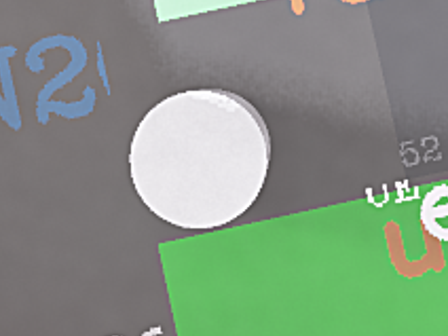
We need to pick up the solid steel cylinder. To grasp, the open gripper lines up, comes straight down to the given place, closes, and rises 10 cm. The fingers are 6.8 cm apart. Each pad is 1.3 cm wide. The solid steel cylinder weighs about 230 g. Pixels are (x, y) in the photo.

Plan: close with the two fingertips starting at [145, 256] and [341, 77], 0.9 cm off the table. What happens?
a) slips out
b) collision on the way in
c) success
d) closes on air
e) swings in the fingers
c
